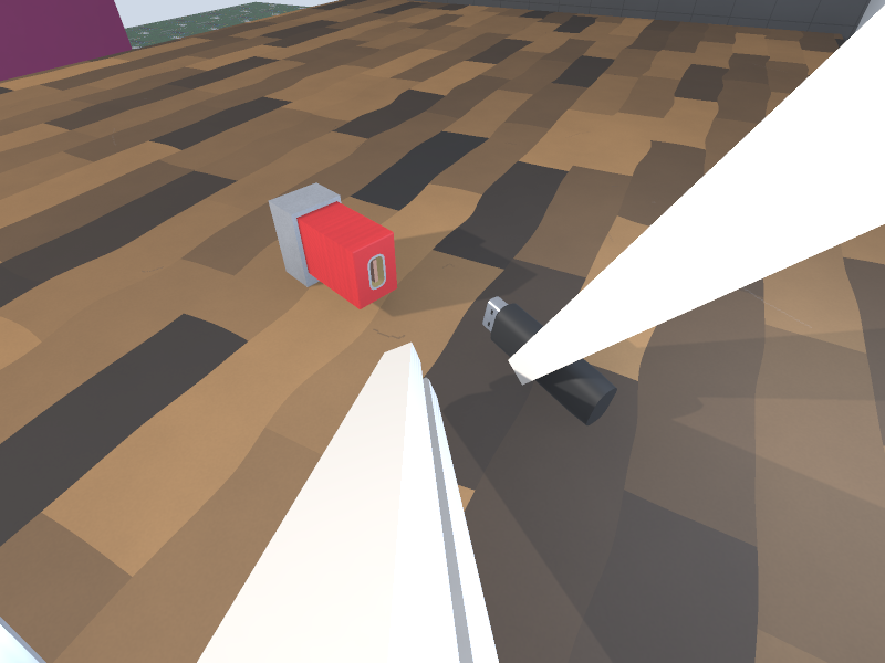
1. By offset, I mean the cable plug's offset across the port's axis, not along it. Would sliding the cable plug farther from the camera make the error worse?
Yes

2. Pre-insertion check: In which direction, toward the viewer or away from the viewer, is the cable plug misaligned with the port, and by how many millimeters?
Away from the viewer, 13.5 mm

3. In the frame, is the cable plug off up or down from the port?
up

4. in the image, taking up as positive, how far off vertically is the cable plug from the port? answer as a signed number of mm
+8.9 mm

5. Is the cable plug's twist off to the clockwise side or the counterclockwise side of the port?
clockwise

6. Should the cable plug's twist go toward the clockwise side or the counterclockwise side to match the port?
counterclockwise

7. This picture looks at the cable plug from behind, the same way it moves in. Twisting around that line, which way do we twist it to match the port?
Counterclockwise.

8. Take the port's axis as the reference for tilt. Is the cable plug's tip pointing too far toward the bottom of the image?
No

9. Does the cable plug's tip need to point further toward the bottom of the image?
Yes

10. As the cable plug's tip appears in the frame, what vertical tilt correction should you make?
Tip tilted down

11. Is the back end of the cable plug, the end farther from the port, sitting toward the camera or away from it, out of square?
Toward the camera

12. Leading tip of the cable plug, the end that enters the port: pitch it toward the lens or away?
Toward the lens

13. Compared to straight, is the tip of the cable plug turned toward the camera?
No
